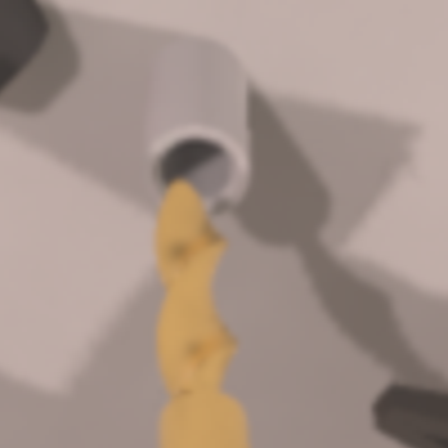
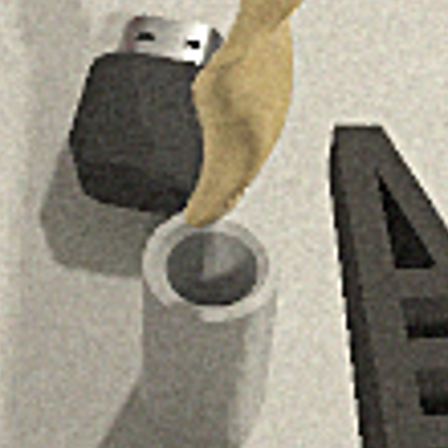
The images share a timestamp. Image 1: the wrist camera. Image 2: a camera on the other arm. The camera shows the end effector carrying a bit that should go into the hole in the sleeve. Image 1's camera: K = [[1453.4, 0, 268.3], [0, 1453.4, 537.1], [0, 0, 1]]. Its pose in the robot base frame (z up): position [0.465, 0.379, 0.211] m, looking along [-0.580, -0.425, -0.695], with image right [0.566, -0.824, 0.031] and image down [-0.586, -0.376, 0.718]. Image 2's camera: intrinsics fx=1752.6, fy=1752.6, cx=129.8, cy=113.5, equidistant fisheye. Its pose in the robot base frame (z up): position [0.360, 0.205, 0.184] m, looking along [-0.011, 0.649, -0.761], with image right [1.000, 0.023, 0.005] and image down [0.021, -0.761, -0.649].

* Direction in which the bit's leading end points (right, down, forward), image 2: [-0.12, 0.66, 0.74]
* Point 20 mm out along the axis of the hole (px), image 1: (195, 254)
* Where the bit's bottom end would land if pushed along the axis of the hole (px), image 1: (190, 170)
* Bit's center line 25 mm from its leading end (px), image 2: (255, 34)
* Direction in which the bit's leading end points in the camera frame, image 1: [-0.07, -0.64, 0.77]
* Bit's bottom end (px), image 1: (189, 211)
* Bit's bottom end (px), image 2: (216, 198)
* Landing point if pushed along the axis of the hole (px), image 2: (212, 255)
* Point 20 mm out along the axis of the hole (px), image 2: (220, 148)

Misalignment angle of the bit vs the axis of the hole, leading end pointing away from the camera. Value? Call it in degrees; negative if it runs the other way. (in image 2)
-2
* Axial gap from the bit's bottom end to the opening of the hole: 10.4 mm

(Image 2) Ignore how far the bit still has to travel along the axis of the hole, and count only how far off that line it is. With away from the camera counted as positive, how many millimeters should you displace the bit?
-1.0 mm

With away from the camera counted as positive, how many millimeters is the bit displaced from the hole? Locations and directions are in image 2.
1.0 mm
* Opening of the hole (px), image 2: (212, 263)
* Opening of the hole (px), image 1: (196, 173)

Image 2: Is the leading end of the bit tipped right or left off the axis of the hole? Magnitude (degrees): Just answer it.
Left, 6°

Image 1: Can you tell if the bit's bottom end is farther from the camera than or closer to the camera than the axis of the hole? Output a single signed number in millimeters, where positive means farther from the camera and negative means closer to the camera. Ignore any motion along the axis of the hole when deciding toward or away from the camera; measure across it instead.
-0.5
